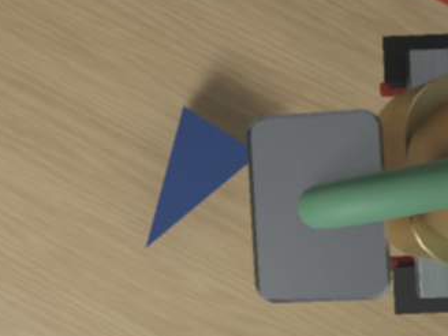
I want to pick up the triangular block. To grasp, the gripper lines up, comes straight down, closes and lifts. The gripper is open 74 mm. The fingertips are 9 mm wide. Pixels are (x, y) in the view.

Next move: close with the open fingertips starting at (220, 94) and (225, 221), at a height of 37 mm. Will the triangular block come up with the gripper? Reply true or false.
false
